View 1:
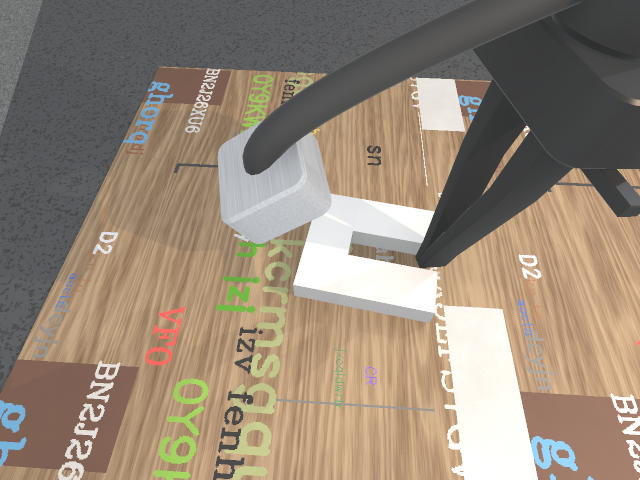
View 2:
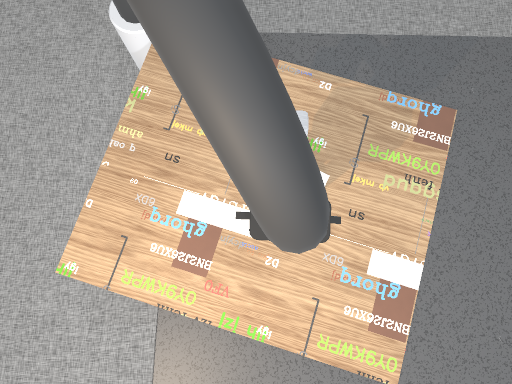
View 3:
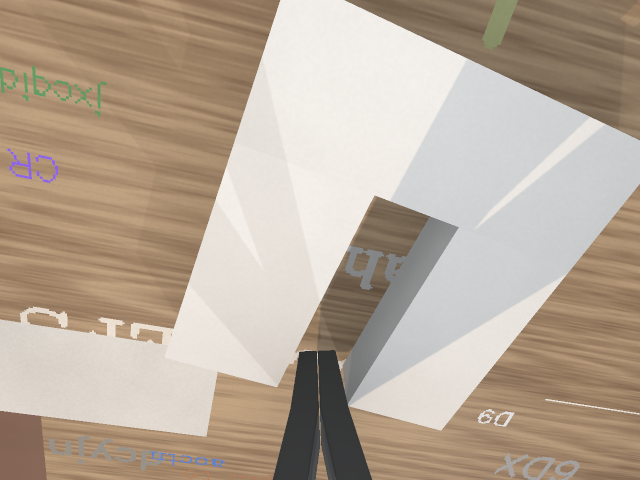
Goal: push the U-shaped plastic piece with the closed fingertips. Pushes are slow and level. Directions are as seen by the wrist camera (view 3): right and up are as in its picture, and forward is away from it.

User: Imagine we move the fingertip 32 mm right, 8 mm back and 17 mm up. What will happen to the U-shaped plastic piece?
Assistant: It slides, and turns counterclockwise by about 25° (seen from above).
